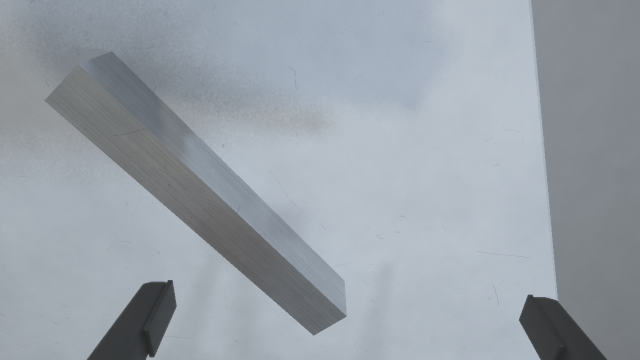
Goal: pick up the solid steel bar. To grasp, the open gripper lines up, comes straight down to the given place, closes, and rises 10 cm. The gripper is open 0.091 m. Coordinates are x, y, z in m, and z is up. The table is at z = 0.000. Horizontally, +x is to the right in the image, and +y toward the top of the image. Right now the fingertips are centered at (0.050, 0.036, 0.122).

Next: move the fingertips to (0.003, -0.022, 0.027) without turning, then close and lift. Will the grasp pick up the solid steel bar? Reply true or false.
false

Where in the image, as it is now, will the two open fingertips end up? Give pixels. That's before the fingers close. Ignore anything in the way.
(163, 249) and (333, 256)

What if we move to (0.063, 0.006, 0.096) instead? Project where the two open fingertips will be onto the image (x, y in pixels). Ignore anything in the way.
(252, 305) and (510, 315)
